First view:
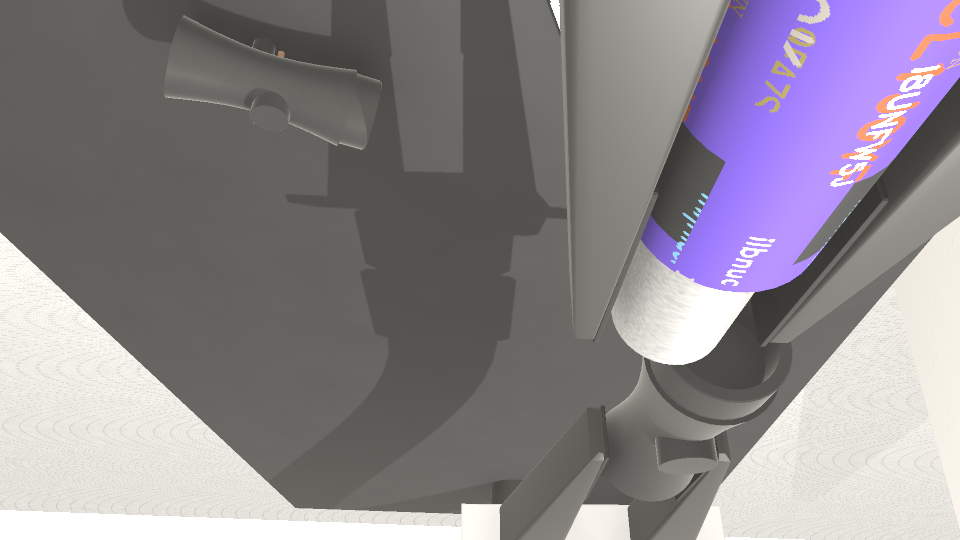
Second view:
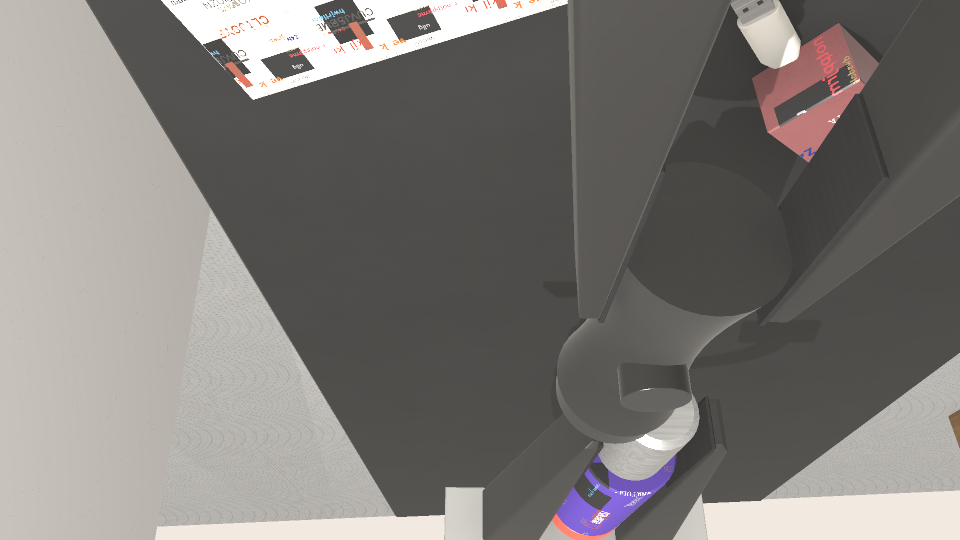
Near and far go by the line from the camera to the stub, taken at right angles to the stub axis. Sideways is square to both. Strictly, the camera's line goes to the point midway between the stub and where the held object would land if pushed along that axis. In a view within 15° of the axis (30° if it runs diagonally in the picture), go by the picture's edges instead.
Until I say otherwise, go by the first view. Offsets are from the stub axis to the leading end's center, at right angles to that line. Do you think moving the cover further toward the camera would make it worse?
No
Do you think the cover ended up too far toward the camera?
No
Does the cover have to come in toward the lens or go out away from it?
in
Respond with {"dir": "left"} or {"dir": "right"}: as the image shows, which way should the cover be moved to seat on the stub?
{"dir": "left"}
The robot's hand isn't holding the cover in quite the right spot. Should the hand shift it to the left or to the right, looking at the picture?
It should shift it to the left.
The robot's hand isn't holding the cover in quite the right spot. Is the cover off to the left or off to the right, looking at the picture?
It's off to the right.
